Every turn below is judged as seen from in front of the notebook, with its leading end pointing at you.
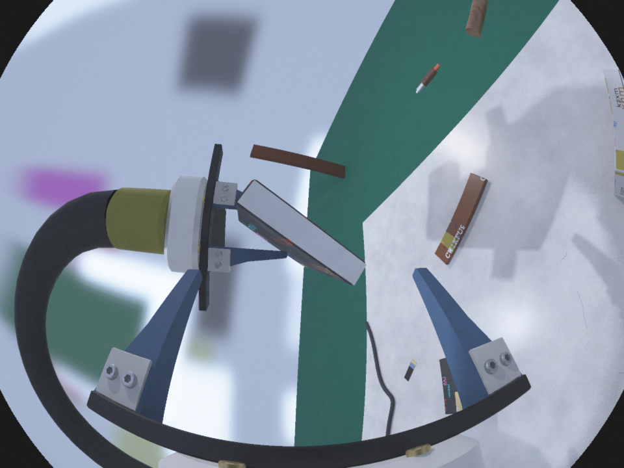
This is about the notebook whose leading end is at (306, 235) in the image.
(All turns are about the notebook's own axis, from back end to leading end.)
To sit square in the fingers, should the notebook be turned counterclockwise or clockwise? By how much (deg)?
31° counterclockwise
